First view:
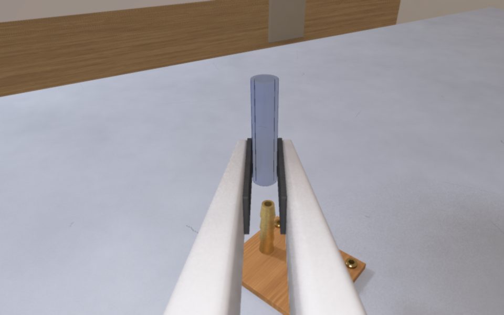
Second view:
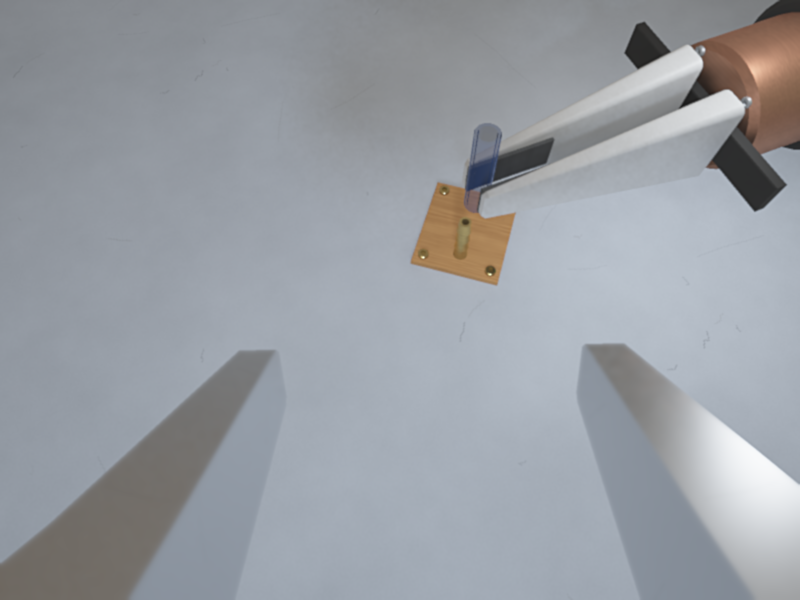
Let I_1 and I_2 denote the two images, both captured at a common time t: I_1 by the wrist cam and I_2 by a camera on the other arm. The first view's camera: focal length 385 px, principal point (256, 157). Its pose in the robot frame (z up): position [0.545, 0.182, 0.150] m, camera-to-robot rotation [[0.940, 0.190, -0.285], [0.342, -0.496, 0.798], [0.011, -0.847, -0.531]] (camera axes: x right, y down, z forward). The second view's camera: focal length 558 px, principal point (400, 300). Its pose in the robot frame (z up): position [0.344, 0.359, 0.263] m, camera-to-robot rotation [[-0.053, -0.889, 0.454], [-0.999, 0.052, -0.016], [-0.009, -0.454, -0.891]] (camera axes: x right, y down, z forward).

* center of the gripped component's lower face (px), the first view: (264, 179)
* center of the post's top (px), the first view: (268, 203)
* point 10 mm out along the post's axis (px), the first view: (268, 187)
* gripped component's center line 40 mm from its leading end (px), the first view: (264, 96)
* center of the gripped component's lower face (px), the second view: (475, 203)
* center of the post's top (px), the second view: (465, 221)
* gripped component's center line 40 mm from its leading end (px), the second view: (485, 145)
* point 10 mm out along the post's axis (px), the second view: (467, 209)
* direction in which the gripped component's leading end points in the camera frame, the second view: [0.02, 0.43, 0.90]
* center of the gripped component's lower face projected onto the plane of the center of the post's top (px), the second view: (472, 223)
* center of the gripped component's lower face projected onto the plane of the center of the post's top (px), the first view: (264, 207)
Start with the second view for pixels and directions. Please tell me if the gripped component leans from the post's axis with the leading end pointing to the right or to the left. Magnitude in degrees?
0°
